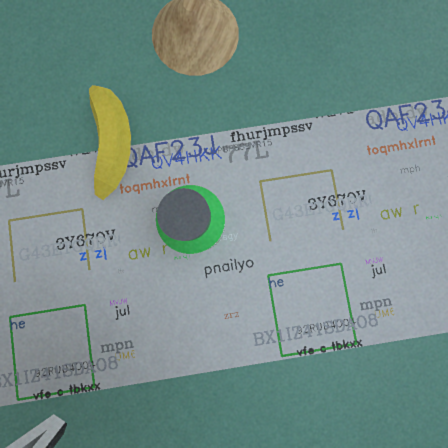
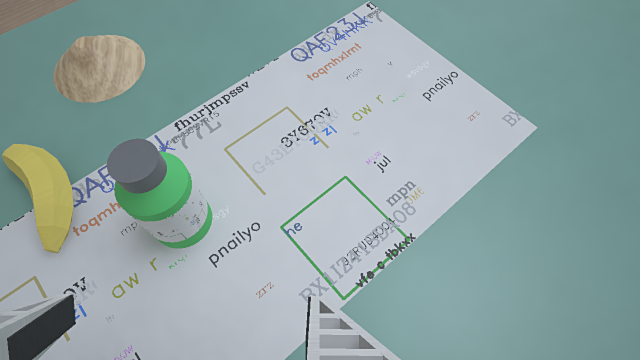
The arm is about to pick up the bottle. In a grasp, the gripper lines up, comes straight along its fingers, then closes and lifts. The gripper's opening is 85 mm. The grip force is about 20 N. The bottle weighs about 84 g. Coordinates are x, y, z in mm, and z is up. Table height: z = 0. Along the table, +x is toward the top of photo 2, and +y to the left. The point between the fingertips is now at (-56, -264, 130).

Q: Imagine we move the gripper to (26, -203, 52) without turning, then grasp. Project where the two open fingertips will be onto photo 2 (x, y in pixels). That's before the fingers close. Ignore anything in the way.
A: (81, 195) and (215, 196)

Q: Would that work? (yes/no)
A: yes

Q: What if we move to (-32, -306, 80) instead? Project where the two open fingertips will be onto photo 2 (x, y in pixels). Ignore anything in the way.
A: (226, 277) and (394, 279)

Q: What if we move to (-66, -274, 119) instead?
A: (110, 342) and (335, 344)

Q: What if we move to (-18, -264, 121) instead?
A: (111, 220) and (309, 222)
